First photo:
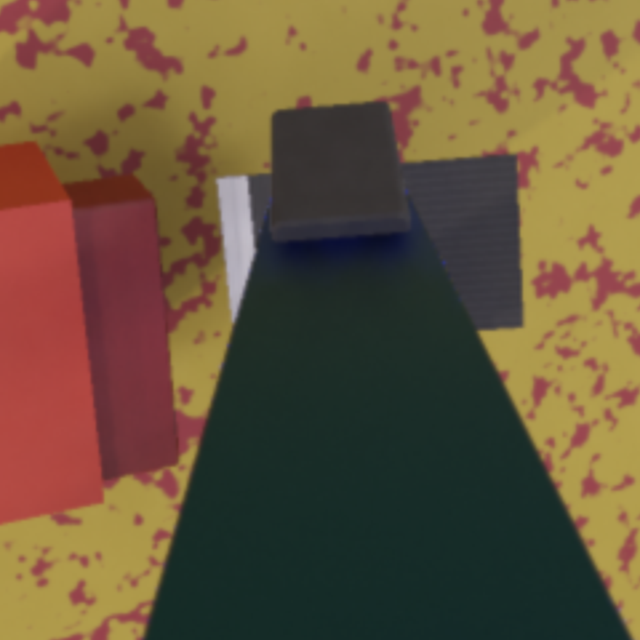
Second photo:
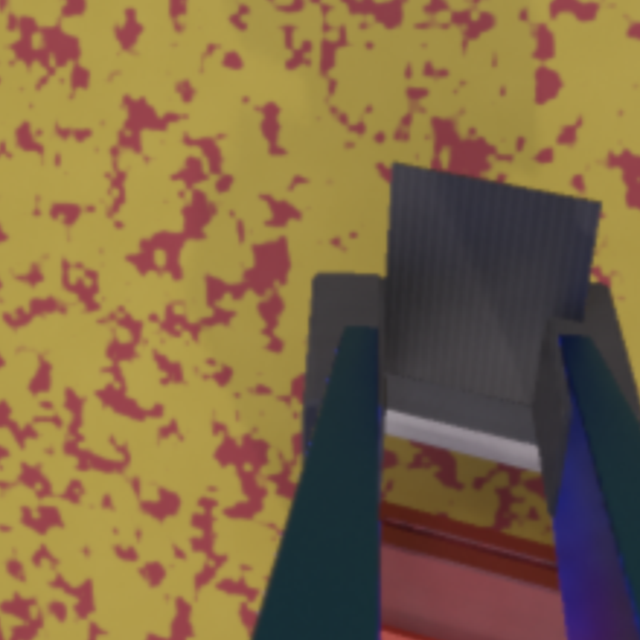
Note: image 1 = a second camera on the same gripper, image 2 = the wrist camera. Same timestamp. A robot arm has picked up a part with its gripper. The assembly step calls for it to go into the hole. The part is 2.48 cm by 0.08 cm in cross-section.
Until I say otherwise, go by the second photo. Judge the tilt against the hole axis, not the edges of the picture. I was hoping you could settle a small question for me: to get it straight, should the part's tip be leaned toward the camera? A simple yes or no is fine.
Yes
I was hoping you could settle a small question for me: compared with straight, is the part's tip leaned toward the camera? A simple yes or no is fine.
No
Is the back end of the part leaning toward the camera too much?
Yes
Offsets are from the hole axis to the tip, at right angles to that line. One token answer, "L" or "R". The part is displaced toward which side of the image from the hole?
L
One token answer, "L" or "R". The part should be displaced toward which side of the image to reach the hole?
R
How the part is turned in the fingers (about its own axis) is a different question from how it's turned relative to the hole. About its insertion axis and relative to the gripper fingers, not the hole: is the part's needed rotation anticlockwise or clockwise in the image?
anticlockwise
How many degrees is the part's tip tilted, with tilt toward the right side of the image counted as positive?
3.6°
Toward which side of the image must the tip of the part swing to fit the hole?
Left
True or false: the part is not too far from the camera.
False
